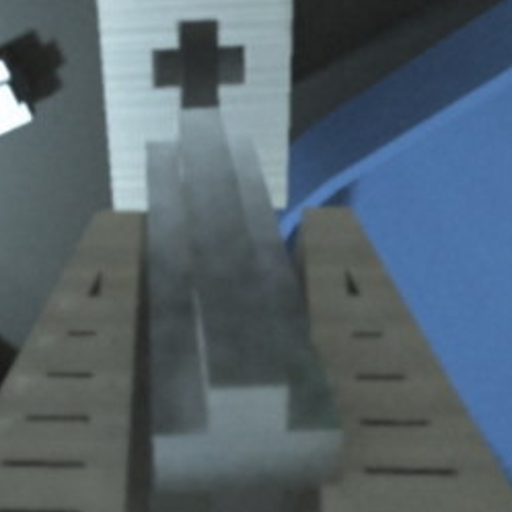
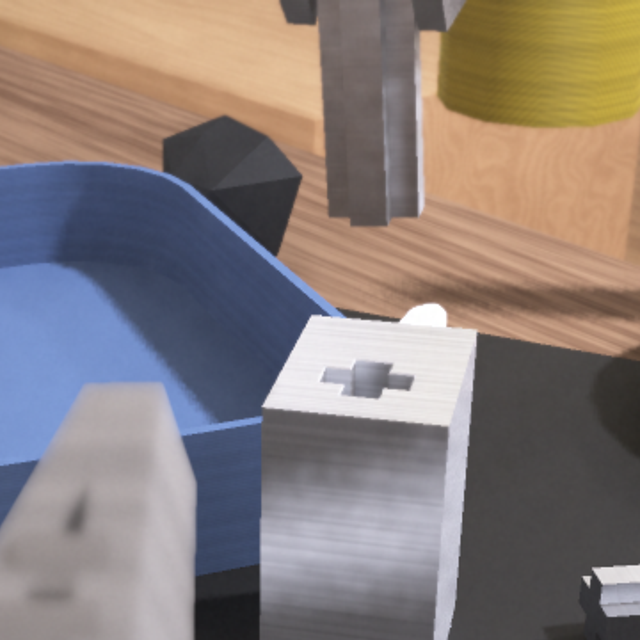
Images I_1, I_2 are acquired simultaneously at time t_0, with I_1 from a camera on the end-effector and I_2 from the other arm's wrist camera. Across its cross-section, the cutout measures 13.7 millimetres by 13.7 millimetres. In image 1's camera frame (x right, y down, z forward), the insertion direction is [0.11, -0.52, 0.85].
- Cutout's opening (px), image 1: (199, 67)
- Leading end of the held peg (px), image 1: (198, 158)
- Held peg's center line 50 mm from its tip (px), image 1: (235, 392)
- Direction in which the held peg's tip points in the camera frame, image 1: [0.03, -0.50, 0.86]
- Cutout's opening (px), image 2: (366, 378)
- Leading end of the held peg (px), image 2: (376, 212)
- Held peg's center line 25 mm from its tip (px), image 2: (369, 37)
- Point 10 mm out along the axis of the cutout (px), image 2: (369, 316)
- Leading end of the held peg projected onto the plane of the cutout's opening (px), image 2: (369, 367)
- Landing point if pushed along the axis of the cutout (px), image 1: (201, 94)
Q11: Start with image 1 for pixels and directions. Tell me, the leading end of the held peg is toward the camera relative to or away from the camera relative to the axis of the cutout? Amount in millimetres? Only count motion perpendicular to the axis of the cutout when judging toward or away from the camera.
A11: Away, 4.1 mm
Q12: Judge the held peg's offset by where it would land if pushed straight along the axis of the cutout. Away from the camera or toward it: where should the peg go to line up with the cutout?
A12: Toward it
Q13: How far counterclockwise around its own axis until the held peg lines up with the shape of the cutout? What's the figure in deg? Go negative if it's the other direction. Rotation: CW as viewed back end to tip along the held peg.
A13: 0
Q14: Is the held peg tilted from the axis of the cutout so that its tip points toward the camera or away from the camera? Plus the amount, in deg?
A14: Away, 1°
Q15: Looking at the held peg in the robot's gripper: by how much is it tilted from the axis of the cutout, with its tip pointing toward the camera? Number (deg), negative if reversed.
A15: -1
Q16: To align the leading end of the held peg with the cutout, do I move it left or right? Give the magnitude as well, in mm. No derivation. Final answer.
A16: Left, 0.6 mm
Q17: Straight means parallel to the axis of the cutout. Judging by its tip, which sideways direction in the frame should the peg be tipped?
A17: Right
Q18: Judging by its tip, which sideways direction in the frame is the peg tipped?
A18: Left
